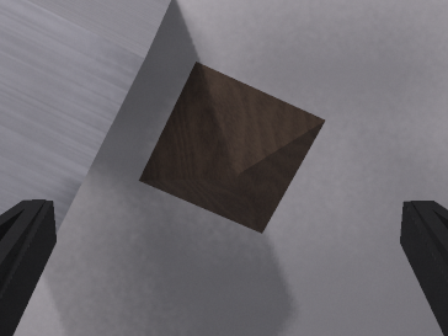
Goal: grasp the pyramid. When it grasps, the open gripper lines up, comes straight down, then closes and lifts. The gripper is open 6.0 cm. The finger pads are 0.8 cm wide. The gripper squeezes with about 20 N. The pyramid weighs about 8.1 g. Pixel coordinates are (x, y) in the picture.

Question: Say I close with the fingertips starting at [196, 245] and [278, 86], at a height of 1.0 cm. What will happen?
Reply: It slips out of the fingers as they lift.
